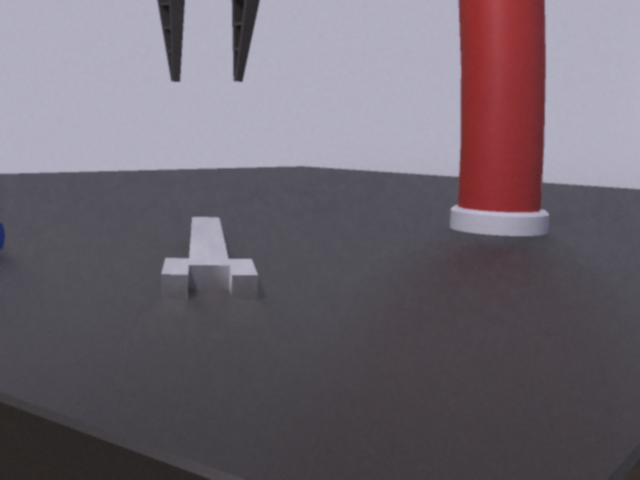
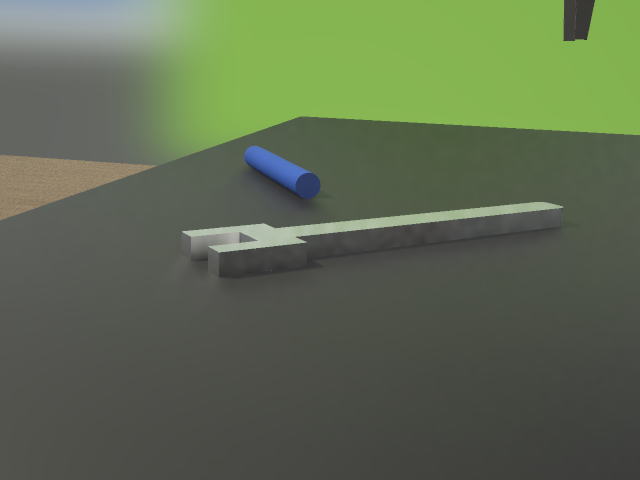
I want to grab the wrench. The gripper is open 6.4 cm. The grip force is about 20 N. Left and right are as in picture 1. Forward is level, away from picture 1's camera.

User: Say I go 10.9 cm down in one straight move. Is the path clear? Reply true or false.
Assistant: true
